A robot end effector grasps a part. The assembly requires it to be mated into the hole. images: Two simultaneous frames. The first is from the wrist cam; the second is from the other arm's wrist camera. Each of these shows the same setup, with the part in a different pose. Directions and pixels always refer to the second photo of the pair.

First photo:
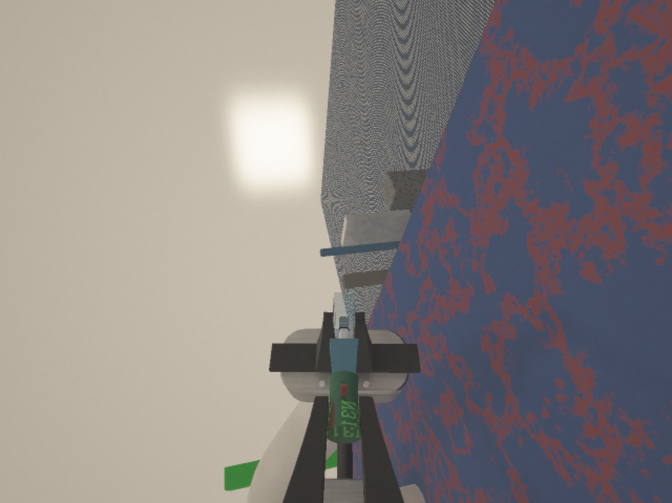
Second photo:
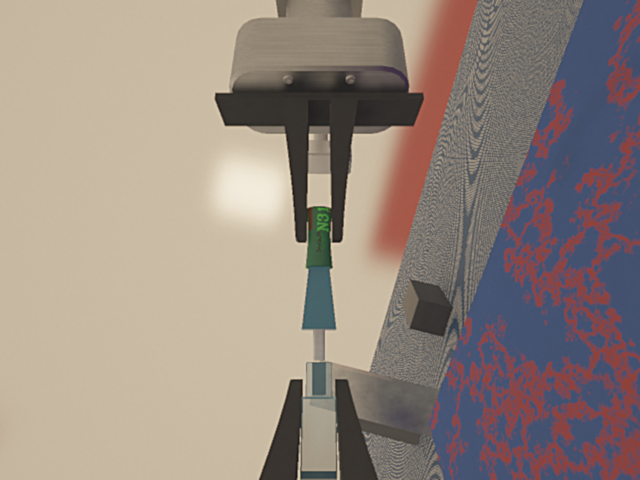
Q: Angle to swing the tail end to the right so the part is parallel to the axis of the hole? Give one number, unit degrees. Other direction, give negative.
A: 0
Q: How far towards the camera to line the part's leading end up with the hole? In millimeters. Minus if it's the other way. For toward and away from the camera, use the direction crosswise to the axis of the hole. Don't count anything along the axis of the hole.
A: 0.0
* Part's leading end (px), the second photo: x=319, y=360
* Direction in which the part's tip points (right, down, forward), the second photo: [0.00, 0.92, -0.38]

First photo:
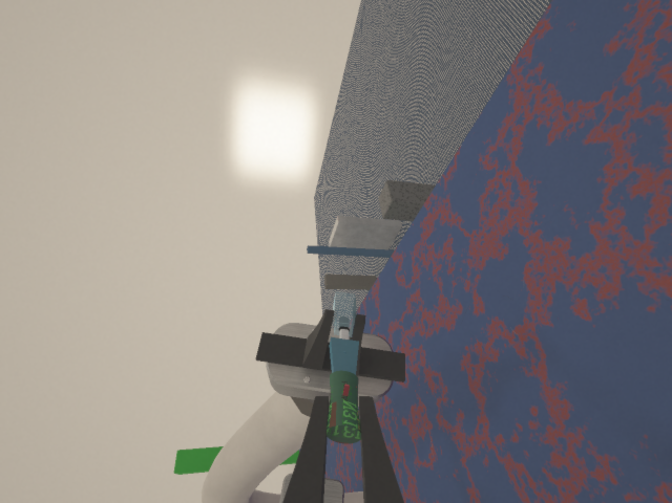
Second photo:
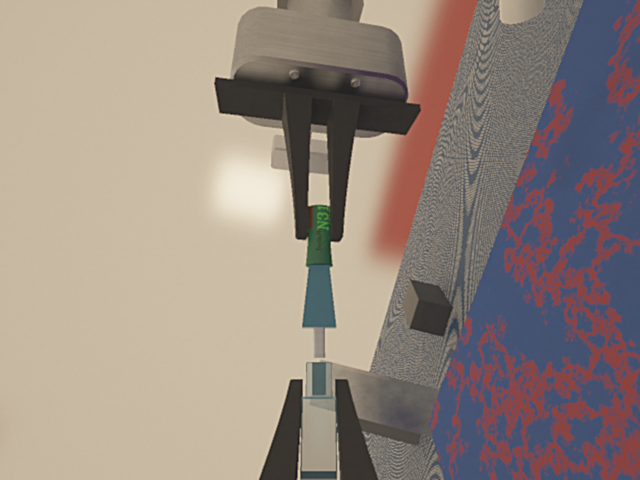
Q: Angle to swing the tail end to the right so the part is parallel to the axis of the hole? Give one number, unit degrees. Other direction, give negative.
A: 0
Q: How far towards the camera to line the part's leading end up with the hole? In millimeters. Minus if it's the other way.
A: 0.0
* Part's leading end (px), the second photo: x=319, y=357
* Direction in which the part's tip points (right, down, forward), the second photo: [0.00, 0.92, -0.39]

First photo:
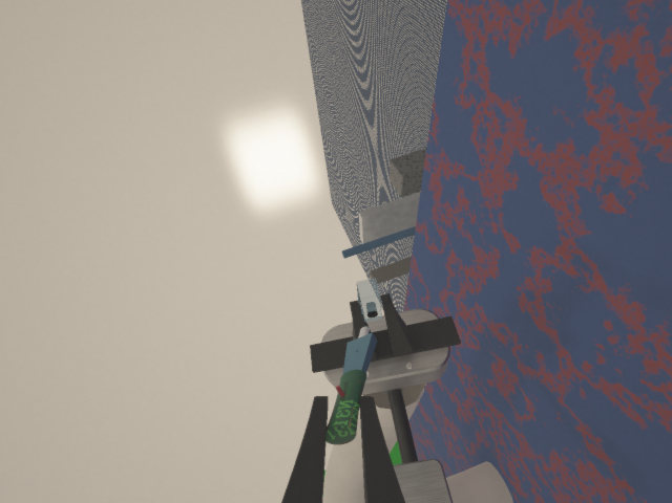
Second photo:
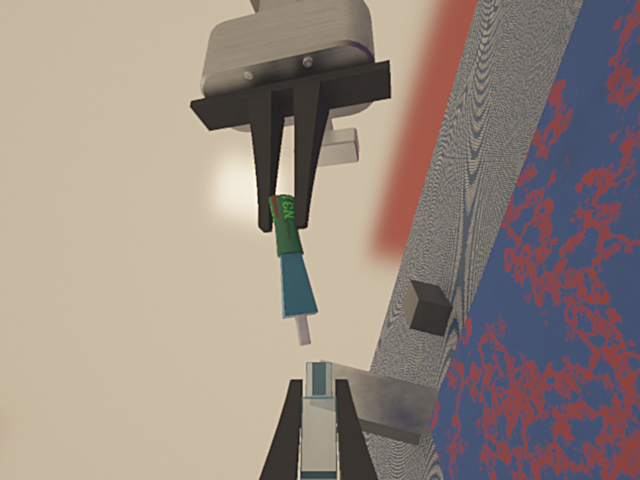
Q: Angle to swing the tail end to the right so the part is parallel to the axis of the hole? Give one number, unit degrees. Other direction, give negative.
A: 11
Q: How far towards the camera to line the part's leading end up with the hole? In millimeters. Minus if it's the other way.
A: -4.3
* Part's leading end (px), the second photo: x=305, y=345
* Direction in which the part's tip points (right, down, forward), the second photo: [0.19, 0.90, -0.39]

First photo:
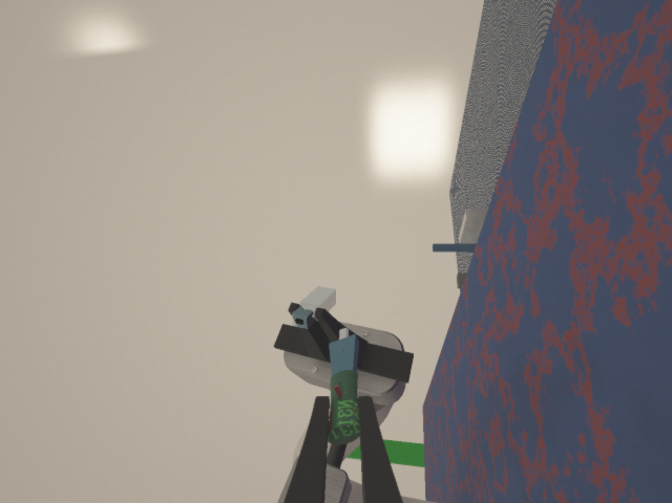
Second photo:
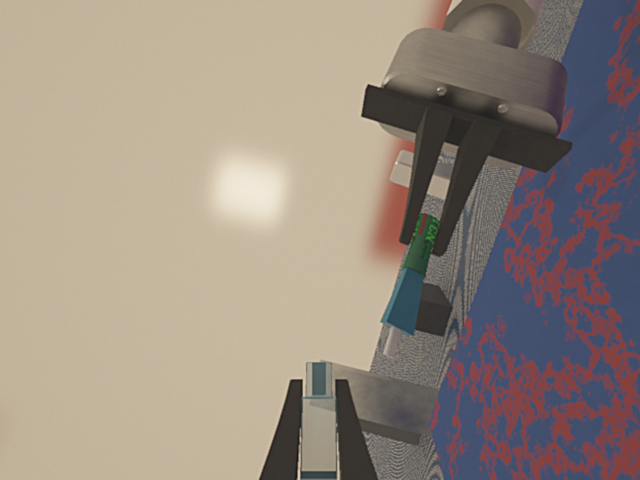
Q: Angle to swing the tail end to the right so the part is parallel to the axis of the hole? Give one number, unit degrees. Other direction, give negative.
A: -22
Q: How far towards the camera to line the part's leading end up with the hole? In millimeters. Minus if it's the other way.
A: 5.2
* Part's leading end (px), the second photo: x=388, y=356
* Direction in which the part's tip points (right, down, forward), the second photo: [-0.38, 0.85, -0.38]
